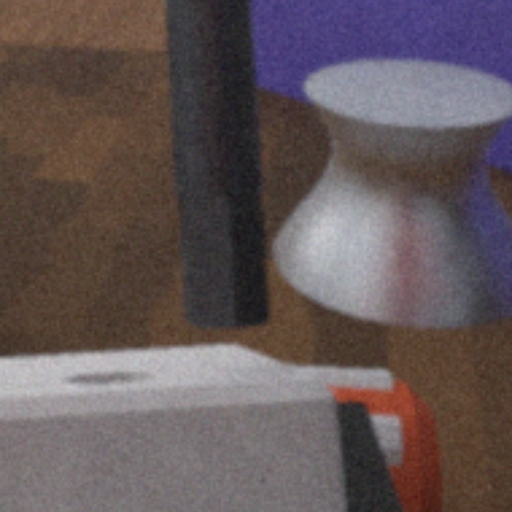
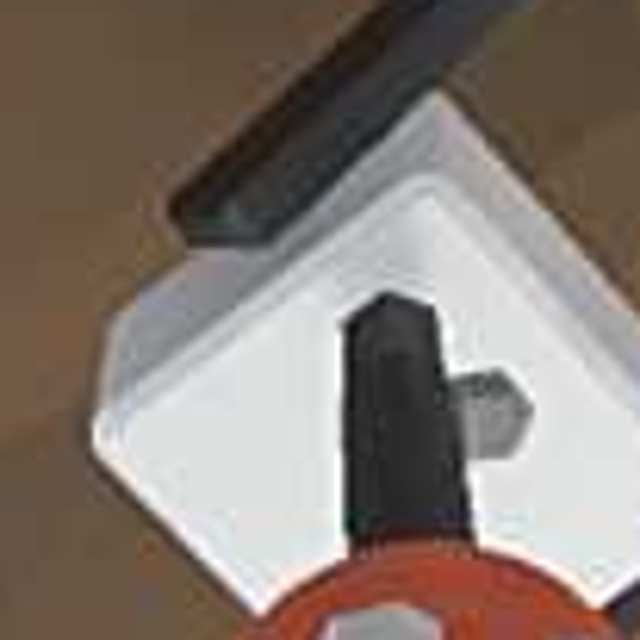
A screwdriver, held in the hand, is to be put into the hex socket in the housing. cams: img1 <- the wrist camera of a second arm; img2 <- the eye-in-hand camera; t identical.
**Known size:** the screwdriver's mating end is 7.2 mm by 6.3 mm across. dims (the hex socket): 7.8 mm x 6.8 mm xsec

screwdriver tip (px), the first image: [227, 324]
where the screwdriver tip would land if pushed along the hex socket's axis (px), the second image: [391, 312]

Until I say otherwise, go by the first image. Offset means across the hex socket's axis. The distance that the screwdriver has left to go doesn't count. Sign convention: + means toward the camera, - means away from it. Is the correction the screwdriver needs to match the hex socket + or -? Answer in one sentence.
The correction is +.

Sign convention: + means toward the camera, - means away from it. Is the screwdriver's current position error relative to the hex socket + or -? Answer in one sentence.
The error is -.
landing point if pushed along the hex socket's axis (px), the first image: [230, 371]
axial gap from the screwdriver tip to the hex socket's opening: 0.35 cm

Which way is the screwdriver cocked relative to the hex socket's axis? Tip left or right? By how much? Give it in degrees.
left, 1.2°

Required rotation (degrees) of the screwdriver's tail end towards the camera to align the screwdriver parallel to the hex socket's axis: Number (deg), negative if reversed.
-2.0
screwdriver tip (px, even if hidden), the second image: [392, 337]
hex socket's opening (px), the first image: [109, 377]
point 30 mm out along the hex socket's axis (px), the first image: [88, 5]

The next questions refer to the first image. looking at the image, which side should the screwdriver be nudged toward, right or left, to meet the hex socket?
left

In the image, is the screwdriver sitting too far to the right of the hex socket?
Yes
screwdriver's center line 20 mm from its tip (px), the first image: [212, 74]
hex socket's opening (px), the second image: [478, 417]
